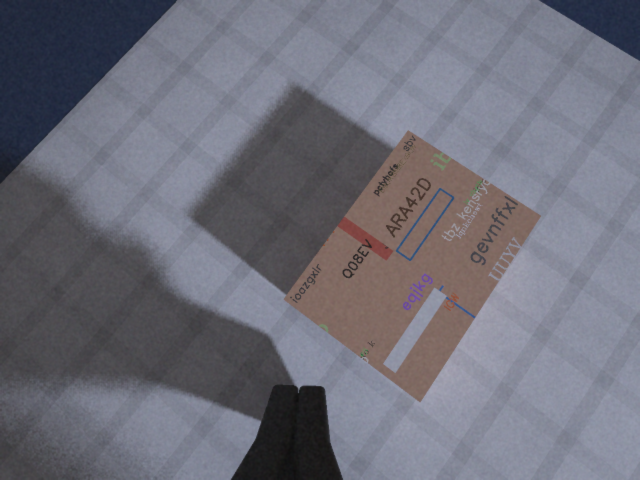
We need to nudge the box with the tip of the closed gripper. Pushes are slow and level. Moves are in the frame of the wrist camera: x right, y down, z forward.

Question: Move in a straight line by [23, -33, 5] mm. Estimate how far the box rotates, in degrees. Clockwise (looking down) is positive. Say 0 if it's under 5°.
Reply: 0
